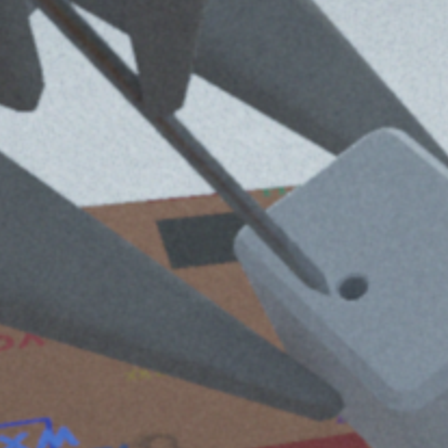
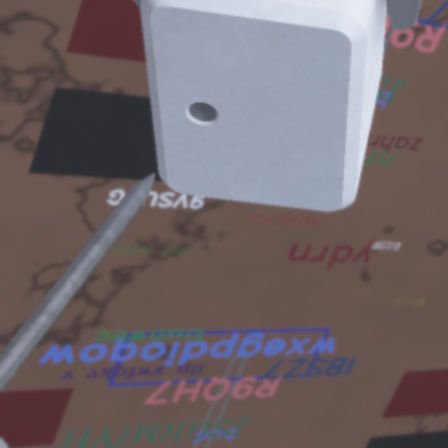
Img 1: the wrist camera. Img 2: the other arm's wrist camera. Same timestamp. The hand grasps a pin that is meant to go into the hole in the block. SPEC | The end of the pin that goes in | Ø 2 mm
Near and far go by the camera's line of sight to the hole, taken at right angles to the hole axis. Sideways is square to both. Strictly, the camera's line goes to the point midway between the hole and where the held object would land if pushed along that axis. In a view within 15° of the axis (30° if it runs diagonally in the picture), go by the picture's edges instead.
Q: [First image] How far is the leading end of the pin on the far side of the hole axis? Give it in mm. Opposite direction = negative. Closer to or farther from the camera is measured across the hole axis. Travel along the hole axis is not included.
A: -4
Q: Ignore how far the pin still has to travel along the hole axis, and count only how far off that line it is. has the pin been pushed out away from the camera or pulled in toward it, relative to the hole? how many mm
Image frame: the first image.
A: pulled in toward the camera, 4 mm
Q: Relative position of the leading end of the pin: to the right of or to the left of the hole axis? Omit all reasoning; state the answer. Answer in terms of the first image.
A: left
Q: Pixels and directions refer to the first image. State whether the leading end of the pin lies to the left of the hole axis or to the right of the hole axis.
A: left
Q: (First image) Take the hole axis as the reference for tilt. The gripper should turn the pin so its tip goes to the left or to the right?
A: So the tip goes to the left.
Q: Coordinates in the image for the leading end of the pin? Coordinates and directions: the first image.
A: [329, 294]
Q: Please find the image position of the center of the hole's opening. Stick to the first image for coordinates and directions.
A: [352, 287]
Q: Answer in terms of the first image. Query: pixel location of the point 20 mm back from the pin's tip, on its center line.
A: [217, 176]
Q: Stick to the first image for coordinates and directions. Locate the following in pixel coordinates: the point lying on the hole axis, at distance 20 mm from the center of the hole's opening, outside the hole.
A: [294, 154]
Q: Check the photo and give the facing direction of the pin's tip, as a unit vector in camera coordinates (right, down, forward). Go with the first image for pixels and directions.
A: [0.37, 0.54, 0.76]
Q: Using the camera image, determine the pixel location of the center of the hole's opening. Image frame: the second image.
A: [202, 113]
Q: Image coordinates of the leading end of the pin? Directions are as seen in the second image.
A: [153, 174]
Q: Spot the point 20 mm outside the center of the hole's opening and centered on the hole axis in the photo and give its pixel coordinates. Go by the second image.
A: [143, 271]
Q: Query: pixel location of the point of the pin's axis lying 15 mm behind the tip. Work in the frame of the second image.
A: [69, 283]
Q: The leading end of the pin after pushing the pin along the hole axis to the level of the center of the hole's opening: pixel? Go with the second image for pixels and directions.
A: [170, 132]
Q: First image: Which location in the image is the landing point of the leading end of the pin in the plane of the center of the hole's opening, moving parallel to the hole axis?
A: [345, 330]
